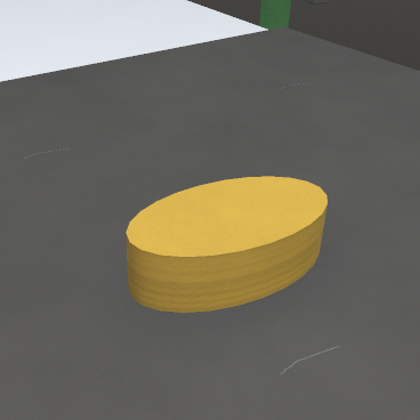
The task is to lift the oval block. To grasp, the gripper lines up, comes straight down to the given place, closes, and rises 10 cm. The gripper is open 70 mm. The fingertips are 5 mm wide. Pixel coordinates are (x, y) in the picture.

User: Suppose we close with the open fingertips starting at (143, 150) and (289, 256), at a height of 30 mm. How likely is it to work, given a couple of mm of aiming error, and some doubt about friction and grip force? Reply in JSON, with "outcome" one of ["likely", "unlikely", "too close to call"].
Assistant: {"outcome": "unlikely"}
